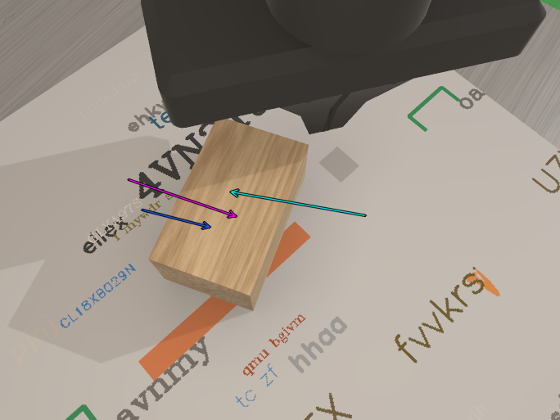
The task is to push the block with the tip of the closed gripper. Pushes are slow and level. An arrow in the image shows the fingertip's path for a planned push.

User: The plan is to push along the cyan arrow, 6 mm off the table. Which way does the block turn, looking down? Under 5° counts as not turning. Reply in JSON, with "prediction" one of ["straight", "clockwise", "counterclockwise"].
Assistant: {"prediction": "counterclockwise"}
